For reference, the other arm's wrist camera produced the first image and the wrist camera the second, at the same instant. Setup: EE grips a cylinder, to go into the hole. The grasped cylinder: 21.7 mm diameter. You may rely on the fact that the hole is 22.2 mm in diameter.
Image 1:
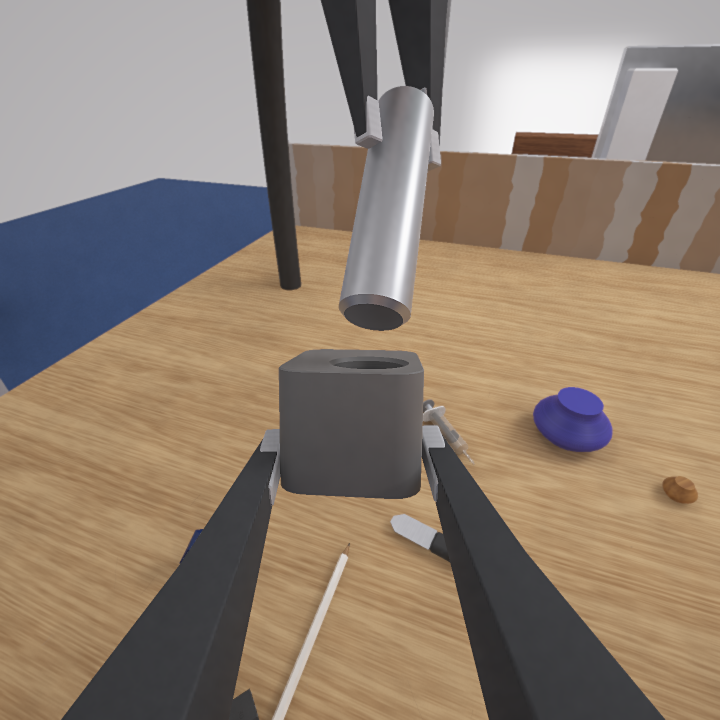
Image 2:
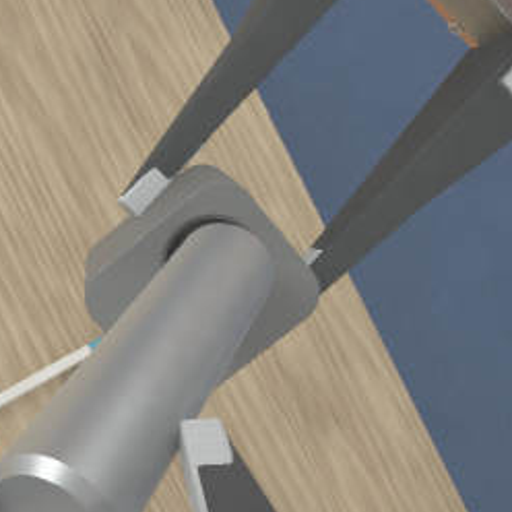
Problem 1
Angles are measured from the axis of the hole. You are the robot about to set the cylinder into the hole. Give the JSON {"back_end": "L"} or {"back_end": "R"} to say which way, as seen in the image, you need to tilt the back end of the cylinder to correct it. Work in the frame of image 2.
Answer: {"back_end": "R"}
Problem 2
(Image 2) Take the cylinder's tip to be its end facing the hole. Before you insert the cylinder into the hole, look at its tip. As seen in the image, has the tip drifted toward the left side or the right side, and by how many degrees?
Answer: The right side, 25.5 degrees
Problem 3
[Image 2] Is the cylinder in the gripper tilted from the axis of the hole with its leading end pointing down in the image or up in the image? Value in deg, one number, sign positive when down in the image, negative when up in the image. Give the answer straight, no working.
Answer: -13.5
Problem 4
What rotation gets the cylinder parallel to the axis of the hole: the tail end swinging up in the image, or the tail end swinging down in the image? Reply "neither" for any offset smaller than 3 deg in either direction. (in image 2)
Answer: Up
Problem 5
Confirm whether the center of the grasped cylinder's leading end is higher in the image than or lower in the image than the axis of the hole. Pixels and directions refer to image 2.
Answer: Higher
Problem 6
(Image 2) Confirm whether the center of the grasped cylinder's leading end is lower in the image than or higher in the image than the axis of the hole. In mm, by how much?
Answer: Higher, 3.2 mm
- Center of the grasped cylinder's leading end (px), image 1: [373, 318]
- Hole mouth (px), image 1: [368, 362]
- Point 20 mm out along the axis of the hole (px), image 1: [369, 297]
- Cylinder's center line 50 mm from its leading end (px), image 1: [393, 186]
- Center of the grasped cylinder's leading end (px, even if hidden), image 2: [228, 264]
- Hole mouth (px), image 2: [211, 264]
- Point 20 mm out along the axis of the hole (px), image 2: [225, 285]
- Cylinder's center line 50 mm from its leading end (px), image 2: [143, 385]
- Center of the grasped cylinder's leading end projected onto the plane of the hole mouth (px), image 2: [219, 251]
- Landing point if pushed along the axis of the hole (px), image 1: [372, 364]
